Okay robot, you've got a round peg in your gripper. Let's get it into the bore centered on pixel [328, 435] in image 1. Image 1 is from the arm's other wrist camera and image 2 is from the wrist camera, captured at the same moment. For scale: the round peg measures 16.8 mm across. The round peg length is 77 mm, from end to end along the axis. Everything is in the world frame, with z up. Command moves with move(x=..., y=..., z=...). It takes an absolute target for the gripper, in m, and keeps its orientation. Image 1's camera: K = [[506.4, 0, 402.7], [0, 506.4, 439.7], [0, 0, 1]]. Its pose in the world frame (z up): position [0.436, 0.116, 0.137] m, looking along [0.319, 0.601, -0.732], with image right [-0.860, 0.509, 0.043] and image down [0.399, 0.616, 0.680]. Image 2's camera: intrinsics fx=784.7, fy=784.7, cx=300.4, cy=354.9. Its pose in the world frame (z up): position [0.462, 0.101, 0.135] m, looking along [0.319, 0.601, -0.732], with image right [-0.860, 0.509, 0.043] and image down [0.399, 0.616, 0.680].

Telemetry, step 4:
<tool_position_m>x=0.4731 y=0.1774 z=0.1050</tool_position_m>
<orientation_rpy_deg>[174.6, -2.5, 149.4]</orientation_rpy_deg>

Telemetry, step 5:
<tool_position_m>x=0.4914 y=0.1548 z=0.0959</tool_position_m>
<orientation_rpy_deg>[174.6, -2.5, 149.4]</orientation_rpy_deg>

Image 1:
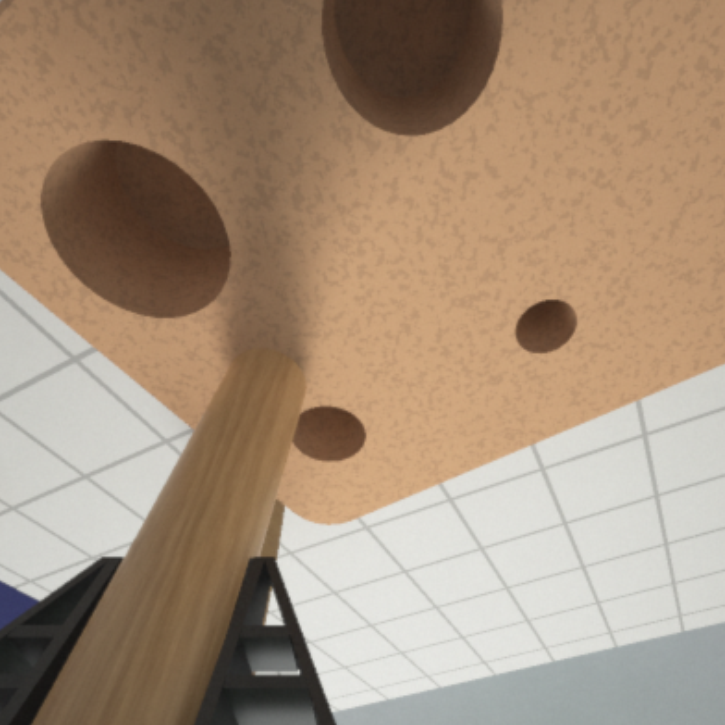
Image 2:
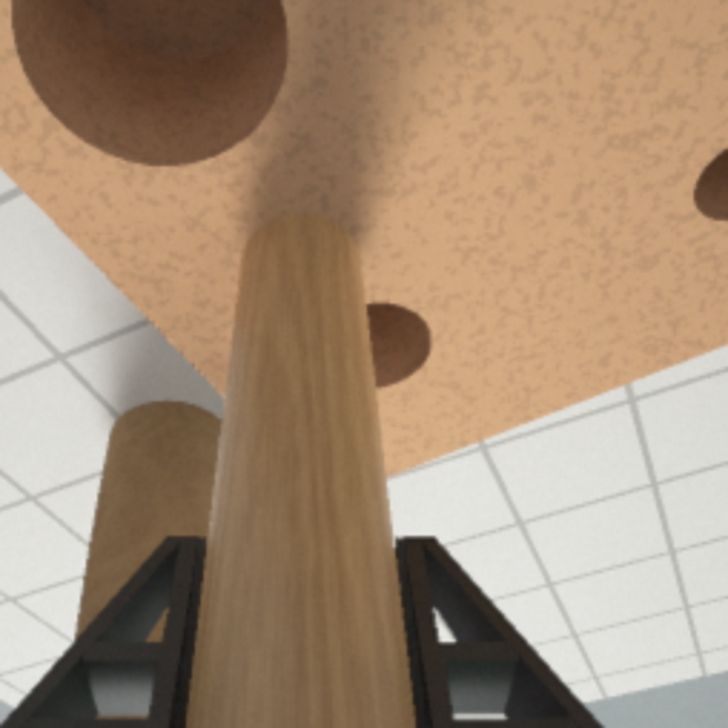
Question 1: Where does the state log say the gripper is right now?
x=0.4914 y=0.1548 z=0.0959
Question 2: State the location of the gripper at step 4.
x=0.4731 y=0.1774 z=0.1050
